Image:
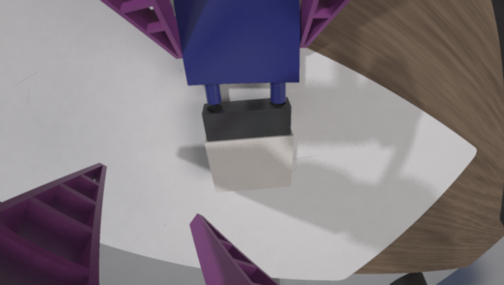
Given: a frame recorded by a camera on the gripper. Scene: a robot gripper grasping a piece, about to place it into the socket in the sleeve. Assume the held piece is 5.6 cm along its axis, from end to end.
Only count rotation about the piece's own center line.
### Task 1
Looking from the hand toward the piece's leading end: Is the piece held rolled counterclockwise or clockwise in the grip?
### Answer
Clockwise
